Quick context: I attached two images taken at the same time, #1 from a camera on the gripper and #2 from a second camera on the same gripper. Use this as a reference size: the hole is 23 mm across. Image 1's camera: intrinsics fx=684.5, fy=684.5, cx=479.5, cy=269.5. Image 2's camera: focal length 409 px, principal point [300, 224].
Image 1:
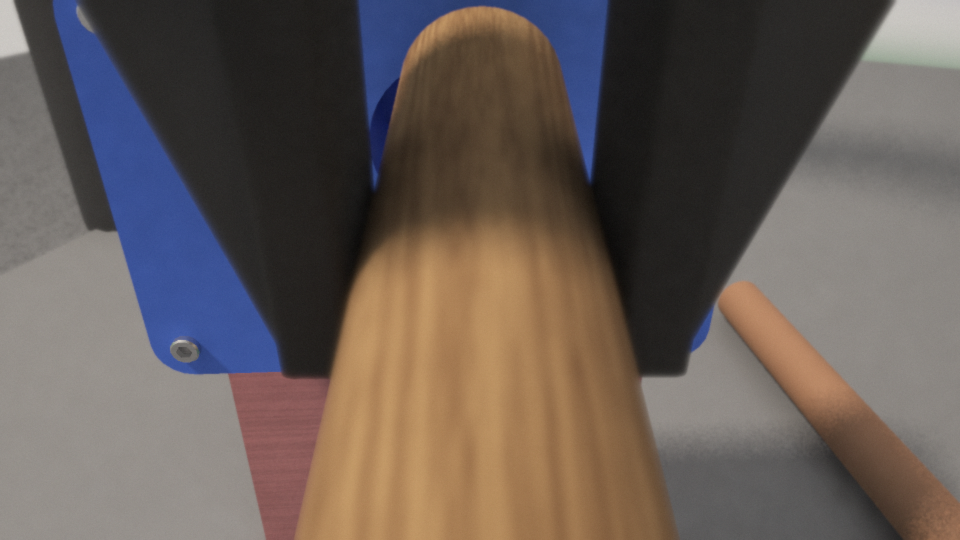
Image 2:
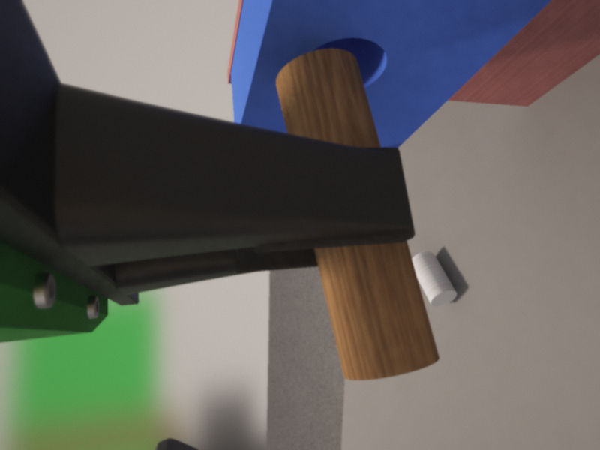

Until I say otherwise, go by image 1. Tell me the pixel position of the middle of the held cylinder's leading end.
[481, 89]
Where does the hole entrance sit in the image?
[452, 143]
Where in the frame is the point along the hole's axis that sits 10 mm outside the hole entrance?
[454, 170]
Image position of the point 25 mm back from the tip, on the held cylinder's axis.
[482, 194]
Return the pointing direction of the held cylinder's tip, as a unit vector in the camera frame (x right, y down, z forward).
[0.00, -0.61, 0.79]
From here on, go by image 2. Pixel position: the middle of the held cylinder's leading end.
[316, 75]
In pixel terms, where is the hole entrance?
[342, 69]
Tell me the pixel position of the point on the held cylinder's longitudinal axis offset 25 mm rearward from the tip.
[341, 171]
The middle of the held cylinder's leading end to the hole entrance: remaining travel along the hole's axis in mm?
5.3 mm
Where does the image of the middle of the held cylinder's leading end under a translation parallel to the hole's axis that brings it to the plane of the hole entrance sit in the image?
[314, 57]
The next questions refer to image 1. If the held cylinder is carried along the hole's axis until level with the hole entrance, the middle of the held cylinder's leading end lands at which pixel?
[479, 78]
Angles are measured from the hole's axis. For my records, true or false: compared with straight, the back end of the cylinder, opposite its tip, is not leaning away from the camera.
False
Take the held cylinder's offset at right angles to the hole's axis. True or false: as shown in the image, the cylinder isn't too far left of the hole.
True
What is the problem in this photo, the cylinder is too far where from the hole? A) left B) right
B
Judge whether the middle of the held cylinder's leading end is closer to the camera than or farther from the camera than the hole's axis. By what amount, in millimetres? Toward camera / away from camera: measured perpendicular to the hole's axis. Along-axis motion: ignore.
8.4 mm closer
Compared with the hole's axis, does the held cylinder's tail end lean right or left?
left
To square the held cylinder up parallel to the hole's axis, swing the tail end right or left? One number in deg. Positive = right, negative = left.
4
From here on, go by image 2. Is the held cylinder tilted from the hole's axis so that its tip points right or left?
left
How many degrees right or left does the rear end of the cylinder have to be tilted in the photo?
6° left.
